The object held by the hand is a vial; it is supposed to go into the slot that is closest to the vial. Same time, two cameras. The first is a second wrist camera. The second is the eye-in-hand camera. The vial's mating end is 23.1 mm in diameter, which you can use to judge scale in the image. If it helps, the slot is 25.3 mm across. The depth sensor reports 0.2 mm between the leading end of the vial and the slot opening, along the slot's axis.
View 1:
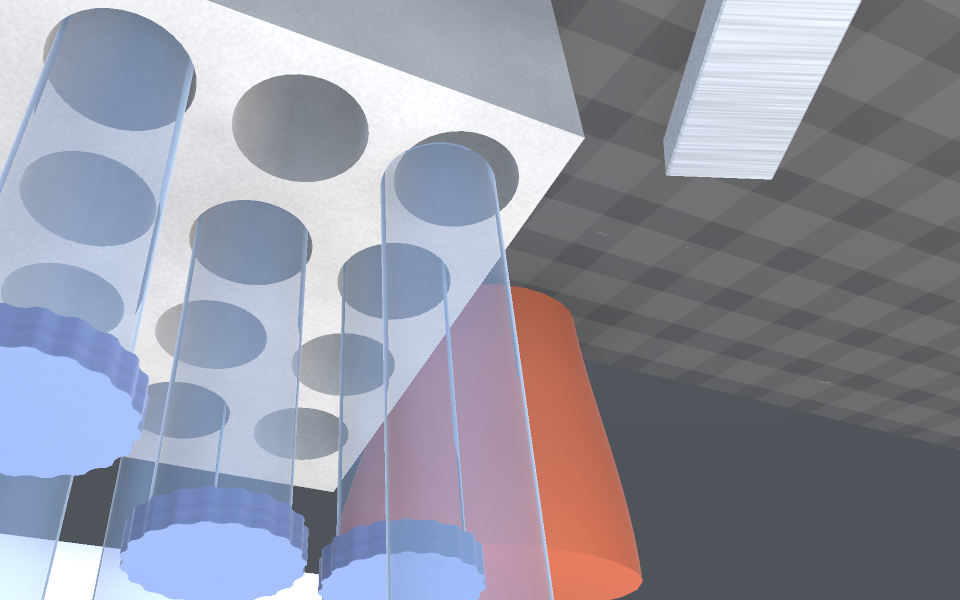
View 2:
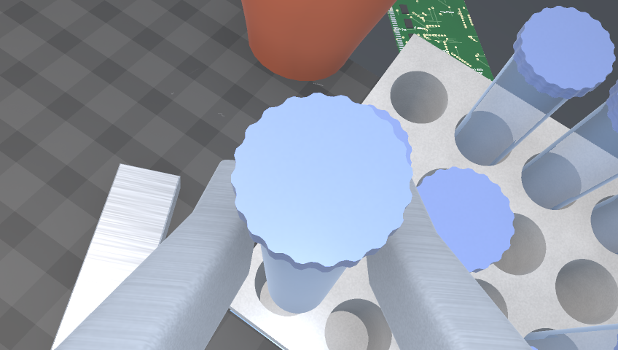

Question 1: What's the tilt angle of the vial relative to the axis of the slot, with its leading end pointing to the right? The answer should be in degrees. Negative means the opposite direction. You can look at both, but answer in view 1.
0
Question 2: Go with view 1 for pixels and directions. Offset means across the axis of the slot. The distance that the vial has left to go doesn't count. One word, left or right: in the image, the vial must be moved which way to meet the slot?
right
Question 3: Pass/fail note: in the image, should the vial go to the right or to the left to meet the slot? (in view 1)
To the right
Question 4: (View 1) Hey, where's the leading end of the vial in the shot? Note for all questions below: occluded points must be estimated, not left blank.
(438, 184)
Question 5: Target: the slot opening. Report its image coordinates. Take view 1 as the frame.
(456, 181)
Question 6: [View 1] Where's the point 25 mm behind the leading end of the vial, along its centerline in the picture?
(445, 275)
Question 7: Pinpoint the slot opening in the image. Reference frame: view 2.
(287, 282)
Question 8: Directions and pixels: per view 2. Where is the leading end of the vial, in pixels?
(297, 282)
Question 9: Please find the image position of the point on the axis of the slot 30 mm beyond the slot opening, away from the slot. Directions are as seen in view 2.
(289, 270)
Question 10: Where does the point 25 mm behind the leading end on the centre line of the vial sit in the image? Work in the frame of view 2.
(300, 272)
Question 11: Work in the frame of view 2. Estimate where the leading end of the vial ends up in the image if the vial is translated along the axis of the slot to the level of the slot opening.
(297, 282)
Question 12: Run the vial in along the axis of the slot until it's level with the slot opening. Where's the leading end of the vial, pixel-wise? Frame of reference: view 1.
(438, 184)
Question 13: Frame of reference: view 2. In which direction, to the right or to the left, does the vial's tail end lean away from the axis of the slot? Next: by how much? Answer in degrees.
0°
